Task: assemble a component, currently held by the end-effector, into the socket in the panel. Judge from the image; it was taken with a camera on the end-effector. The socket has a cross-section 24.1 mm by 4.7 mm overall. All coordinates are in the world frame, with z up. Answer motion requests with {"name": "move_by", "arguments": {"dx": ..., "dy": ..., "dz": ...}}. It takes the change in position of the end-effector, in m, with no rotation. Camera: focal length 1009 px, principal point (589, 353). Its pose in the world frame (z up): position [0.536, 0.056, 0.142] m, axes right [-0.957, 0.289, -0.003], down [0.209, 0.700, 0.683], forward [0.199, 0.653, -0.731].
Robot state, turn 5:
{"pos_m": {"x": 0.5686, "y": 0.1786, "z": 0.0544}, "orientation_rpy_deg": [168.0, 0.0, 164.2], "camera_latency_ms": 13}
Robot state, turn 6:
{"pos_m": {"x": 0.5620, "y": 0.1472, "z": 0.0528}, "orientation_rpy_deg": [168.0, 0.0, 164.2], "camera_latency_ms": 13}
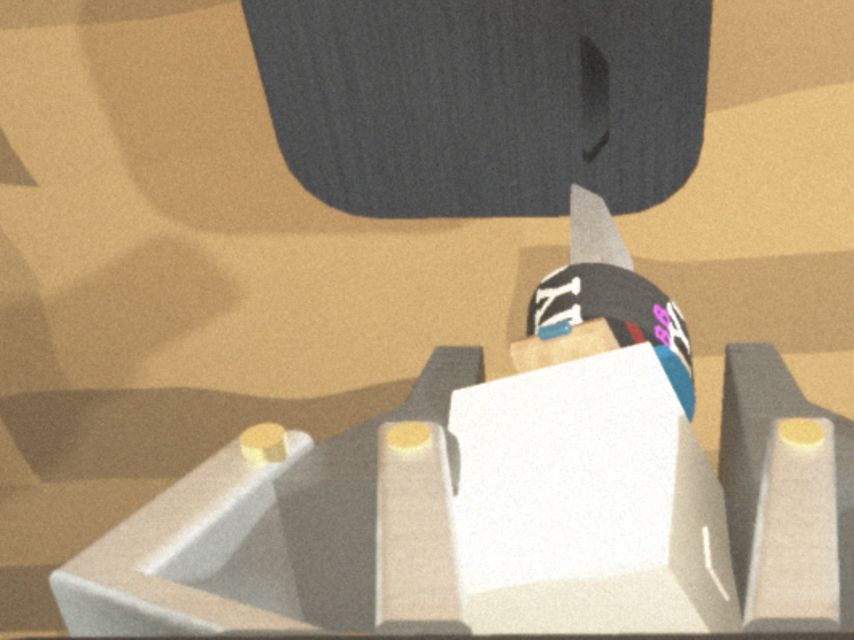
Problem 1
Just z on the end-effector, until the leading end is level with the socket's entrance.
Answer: {"name": "move_by", "arguments": {"dx": 0.0000, "dy": 0.0000, "dz": -0.0286}}
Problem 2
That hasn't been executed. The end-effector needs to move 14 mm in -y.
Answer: {"name": "move_by", "arguments": {"dx": 0.0000, "dy": -0.0140, "dz": 0.0000}}
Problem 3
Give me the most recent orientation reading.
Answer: [168.0, 0.0, 164.2]
